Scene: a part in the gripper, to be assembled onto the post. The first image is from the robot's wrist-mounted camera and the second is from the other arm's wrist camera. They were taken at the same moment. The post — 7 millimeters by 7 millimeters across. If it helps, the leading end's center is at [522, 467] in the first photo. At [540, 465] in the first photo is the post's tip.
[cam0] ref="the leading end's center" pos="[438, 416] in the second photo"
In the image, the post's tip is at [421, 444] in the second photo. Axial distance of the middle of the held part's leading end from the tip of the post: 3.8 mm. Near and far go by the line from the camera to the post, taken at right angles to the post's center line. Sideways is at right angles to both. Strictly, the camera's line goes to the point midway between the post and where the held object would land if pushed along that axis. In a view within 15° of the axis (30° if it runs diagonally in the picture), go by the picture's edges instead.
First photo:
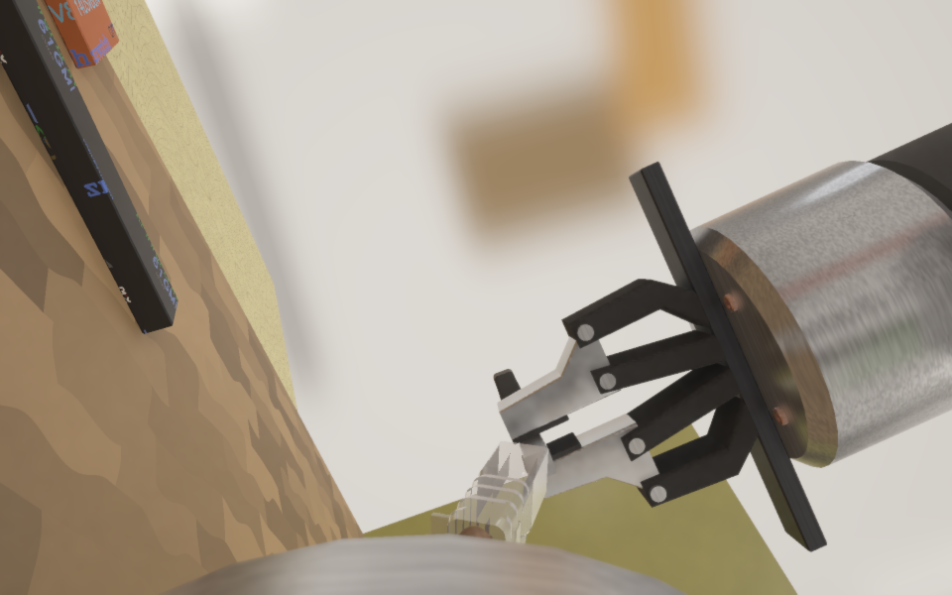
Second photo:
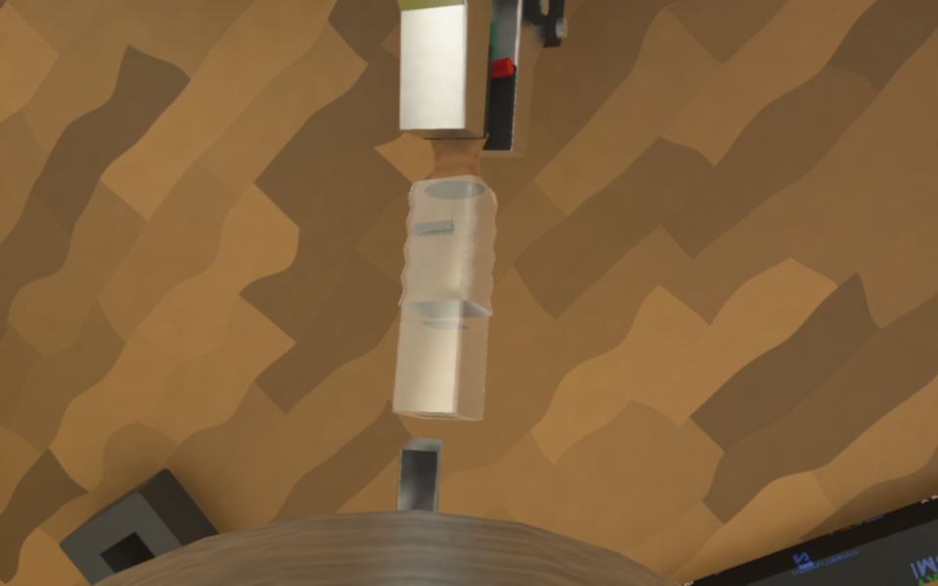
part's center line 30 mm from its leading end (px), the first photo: [493, 522]
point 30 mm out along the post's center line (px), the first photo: [557, 505]
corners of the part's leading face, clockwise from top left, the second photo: [389, 412], [456, 414], [484, 420], [422, 418]
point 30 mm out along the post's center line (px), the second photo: [431, 271]
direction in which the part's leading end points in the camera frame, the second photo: [-0.06, 0.97, -0.25]
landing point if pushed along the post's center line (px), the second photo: [437, 437]
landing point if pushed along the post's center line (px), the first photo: [521, 462]

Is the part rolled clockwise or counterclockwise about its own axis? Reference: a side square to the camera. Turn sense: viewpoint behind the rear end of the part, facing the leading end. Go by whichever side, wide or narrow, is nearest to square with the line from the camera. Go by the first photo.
counterclockwise

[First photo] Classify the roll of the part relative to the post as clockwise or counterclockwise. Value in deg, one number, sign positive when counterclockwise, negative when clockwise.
-23.3

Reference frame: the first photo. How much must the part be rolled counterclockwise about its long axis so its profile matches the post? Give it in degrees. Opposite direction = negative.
+23.3

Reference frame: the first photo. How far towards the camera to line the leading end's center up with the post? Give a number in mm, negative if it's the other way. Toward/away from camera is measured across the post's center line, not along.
-2

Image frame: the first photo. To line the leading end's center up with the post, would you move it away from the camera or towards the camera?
away

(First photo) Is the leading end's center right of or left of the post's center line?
left

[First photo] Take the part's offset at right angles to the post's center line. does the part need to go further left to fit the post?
no

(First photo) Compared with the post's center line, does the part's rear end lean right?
no

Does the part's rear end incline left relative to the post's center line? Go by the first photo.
yes
